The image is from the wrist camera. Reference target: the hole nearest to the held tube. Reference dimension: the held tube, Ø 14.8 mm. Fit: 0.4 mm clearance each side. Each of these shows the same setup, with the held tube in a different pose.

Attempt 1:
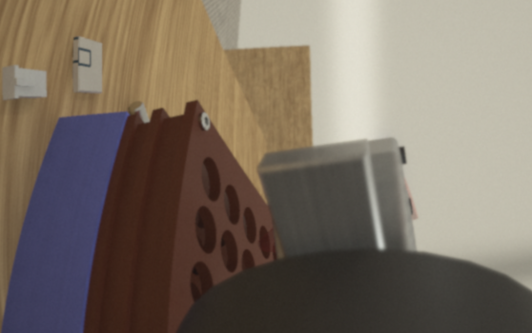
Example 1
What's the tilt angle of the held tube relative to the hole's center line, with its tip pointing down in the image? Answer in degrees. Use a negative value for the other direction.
9
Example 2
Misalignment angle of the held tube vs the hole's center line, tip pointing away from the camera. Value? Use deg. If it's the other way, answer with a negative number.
7
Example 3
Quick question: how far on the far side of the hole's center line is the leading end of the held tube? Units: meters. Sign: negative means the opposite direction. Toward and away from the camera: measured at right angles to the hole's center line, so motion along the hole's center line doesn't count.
0.0049

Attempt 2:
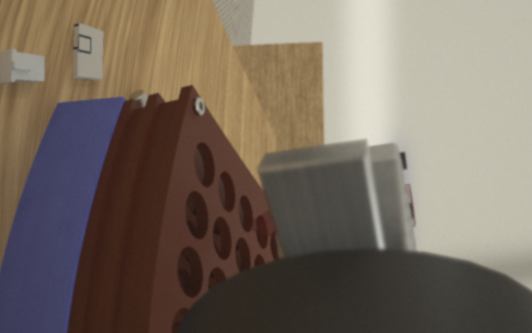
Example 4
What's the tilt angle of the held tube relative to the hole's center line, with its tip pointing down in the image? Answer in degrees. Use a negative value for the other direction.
0
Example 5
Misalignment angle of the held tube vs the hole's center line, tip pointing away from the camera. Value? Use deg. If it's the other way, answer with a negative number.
0
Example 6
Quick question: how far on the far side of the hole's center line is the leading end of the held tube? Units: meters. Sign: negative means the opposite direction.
0.0041

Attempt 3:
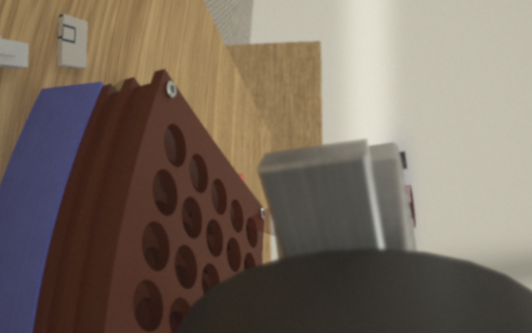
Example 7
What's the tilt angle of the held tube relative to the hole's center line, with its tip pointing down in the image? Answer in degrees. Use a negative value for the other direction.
-1
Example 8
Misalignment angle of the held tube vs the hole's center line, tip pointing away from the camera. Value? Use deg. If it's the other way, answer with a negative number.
-2
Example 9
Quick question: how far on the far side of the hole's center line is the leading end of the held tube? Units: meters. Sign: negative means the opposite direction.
0.0029

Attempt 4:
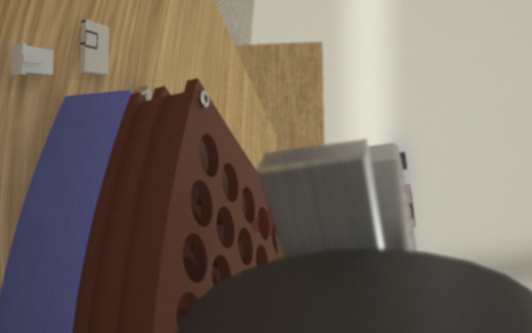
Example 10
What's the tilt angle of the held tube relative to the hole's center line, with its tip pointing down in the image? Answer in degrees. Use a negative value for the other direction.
0
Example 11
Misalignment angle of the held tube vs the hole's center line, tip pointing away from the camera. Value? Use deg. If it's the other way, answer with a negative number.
0
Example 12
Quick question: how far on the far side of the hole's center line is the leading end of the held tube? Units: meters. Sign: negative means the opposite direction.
0.0000

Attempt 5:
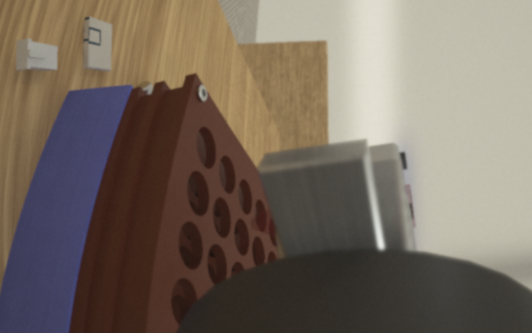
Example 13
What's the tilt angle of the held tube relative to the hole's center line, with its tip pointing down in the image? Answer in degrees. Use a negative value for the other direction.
0
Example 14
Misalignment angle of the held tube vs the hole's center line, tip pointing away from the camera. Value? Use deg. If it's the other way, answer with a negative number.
0
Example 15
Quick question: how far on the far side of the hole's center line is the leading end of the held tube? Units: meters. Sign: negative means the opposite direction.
-0.0034

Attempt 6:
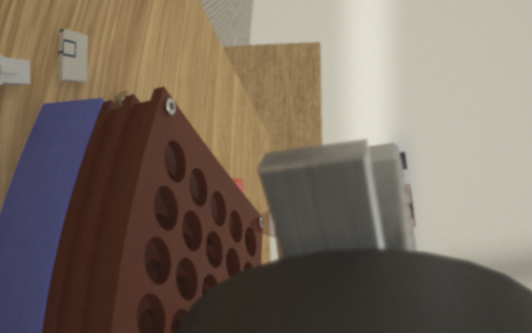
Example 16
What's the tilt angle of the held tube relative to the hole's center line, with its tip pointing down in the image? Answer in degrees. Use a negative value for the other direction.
0
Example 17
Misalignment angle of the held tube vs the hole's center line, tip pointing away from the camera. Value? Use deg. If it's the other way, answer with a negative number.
0
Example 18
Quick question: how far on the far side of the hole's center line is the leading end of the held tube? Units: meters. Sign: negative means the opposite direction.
0.0002

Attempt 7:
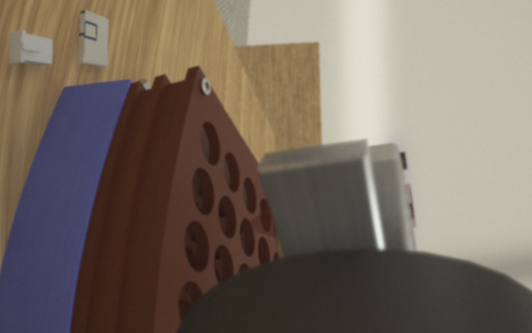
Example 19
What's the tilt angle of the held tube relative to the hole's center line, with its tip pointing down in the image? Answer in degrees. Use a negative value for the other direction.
-1
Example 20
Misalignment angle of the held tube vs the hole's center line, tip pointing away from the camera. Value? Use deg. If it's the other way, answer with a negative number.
0
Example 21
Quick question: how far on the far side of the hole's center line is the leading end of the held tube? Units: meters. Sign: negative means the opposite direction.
0.0022

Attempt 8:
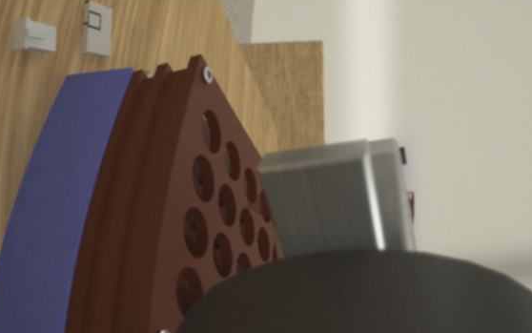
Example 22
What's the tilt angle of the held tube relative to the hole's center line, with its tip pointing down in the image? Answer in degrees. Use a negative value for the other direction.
-11
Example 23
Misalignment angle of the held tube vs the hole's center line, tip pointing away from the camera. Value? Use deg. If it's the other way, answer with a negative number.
-3
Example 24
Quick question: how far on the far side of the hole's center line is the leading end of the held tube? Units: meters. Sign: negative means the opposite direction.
-0.0001
